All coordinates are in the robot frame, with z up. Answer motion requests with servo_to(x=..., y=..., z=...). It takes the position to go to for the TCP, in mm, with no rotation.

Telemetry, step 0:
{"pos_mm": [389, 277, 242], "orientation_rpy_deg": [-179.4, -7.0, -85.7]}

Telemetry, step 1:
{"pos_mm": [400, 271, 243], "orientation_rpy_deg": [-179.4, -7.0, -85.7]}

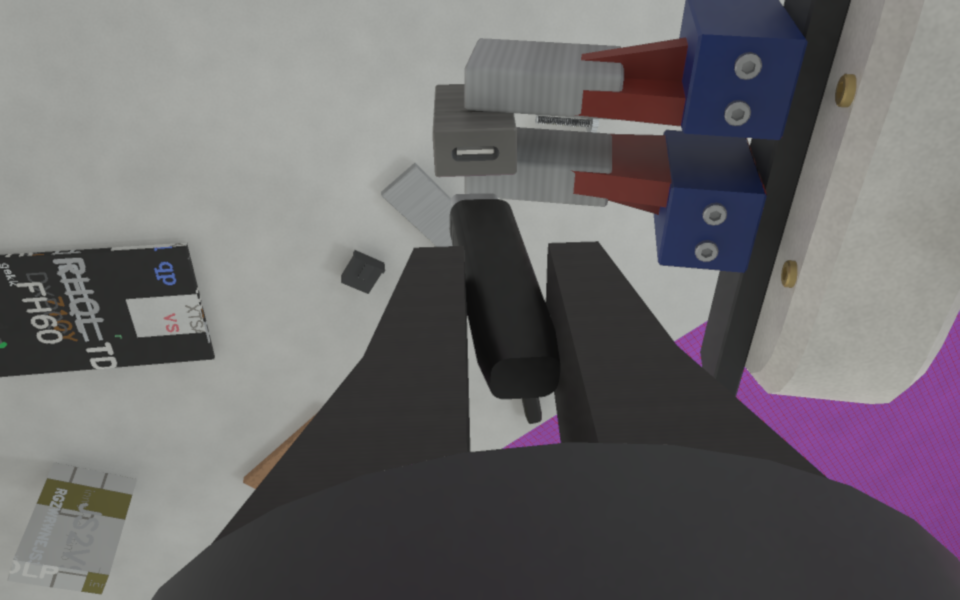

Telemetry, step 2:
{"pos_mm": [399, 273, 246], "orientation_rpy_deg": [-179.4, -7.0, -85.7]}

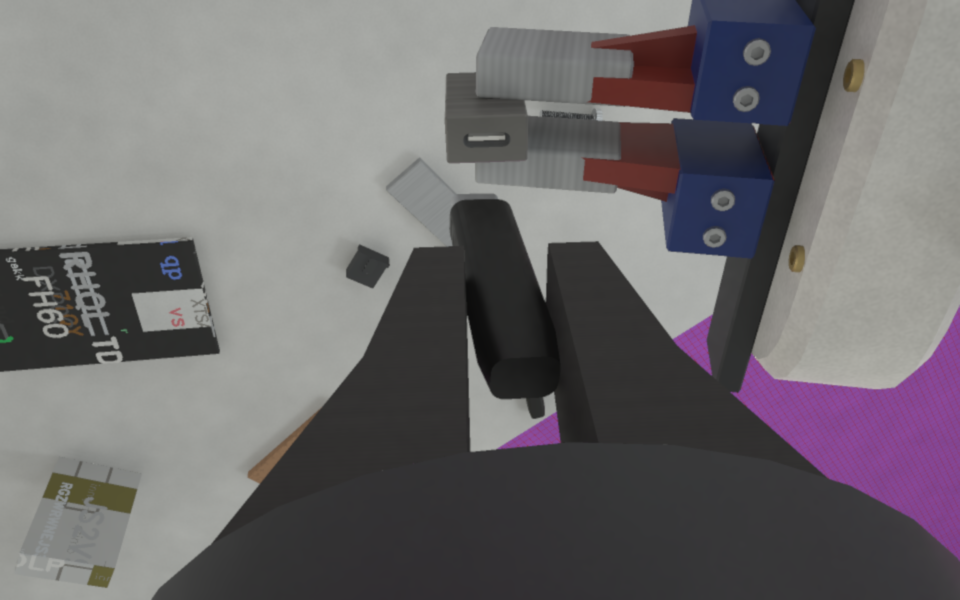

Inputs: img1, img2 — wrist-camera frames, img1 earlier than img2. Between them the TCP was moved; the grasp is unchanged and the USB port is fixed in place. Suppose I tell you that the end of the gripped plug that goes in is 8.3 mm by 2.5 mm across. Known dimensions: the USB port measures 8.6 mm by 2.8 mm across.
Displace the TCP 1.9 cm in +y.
servo_to(x=399, y=292, z=246)
